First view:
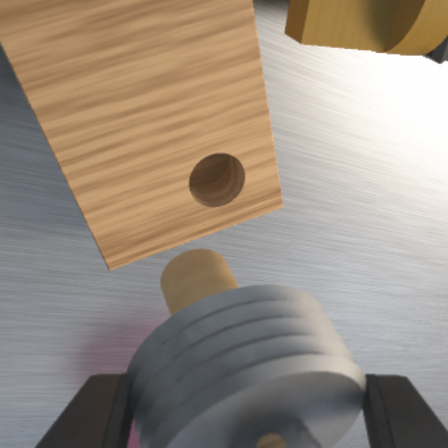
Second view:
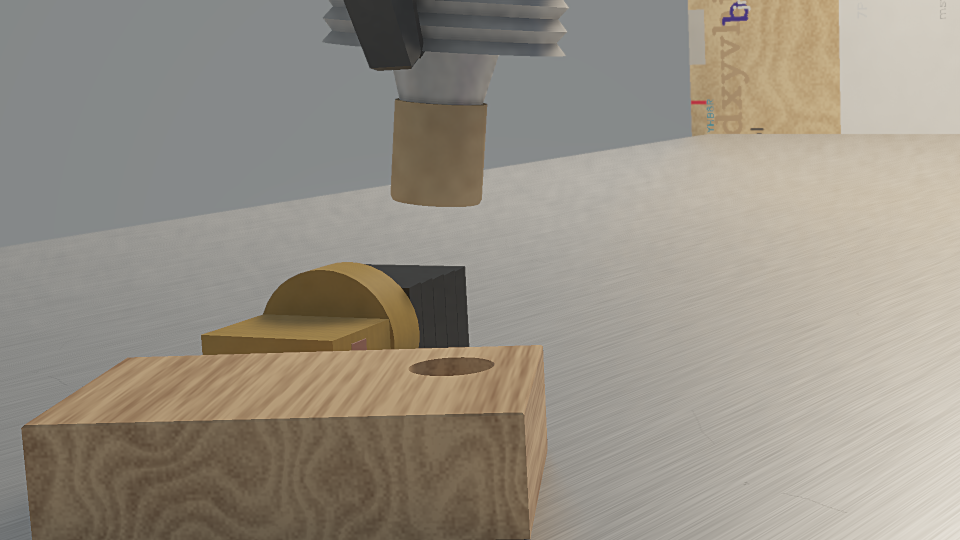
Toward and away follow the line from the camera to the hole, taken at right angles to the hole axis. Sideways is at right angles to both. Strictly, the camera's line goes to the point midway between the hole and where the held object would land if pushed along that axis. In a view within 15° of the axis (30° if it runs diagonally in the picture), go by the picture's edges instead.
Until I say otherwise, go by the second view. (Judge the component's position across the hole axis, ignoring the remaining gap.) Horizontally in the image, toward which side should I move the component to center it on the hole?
The right.
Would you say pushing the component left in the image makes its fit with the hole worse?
Yes
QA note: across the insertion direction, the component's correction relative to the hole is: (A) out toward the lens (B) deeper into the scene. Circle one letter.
B
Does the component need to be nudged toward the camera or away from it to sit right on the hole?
Away from it
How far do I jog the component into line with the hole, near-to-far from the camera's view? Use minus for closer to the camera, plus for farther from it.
+14 mm
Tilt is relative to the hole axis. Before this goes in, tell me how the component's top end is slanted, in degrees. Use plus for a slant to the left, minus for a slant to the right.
-6°
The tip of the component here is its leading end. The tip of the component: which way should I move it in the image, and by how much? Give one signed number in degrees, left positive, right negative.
-6°
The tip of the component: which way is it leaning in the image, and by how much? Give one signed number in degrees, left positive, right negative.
6°
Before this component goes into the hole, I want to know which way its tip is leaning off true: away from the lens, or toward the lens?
Away from the lens
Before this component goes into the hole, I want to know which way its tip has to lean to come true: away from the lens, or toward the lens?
Toward the lens
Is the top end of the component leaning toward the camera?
Yes
